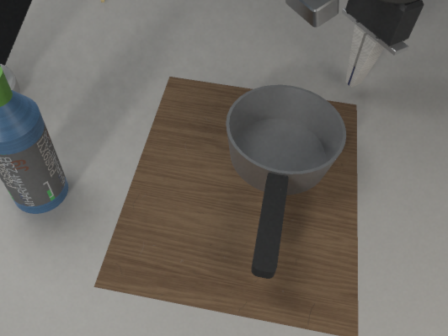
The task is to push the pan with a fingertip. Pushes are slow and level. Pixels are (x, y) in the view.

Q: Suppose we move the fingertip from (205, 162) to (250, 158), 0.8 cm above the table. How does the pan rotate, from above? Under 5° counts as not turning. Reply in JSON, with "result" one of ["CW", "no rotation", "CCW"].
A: {"result": "no rotation"}
